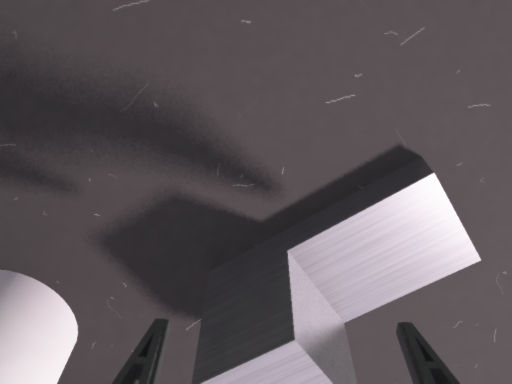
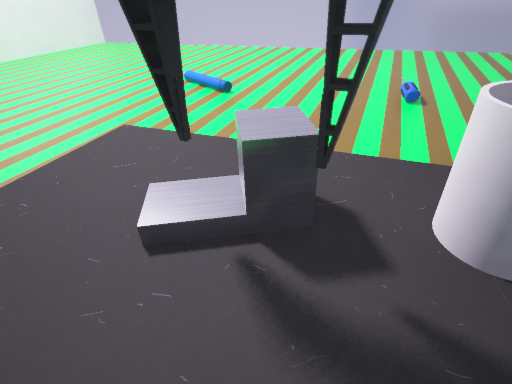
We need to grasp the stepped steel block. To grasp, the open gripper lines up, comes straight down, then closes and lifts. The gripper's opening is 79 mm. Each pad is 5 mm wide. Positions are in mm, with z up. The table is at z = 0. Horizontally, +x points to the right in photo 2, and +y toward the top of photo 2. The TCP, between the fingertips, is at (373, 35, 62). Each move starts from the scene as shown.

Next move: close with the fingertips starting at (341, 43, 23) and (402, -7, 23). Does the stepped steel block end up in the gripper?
No.

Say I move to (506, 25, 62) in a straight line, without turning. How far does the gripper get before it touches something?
About 30 mm

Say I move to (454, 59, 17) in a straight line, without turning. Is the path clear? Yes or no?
No

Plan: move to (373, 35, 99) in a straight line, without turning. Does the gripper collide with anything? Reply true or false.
false

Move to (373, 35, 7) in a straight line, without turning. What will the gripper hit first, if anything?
The stepped steel block
